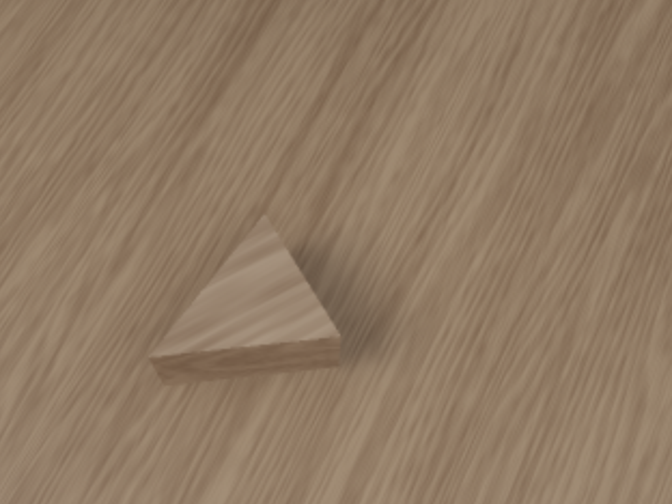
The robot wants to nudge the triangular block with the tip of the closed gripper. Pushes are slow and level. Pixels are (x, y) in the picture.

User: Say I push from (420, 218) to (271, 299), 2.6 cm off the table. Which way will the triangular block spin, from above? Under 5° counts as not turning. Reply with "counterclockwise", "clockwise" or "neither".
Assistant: neither
